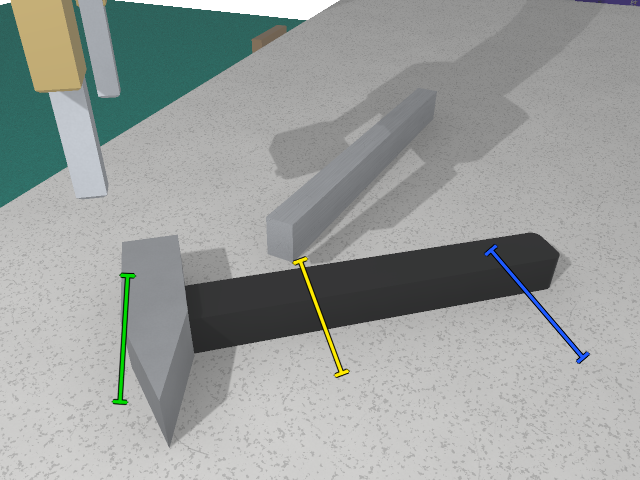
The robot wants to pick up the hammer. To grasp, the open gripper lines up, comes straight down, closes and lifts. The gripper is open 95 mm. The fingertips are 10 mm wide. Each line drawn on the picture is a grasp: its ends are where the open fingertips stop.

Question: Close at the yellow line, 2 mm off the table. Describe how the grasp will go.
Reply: A finger hits the steel bar on the way in.
